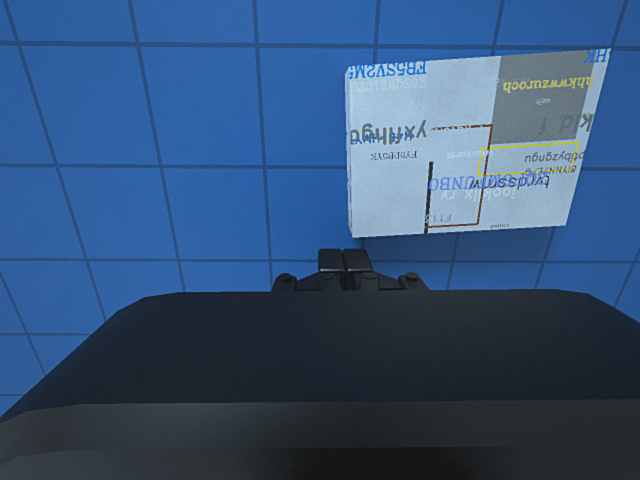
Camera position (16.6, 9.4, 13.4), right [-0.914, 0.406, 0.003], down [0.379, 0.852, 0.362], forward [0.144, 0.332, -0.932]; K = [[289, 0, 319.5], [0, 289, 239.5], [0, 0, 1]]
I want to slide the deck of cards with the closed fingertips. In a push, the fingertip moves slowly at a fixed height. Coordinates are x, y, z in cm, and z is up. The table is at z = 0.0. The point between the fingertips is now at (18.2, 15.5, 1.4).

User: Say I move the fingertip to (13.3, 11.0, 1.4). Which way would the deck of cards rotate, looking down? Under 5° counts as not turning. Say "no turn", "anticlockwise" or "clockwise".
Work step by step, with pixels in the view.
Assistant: The push goes from (341, 272) to (413, 131).
In the view, it goes mostly up.
The center of mass is at (457, 151). Projected to the push's height, it's at (462, 152).
The push's line passes left of the center of mass.
Pushing up, left of the center of mass, turns it clockwise.
Answer: clockwise

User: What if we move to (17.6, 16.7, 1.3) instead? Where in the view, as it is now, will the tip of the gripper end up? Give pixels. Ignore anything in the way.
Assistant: (362, 287)
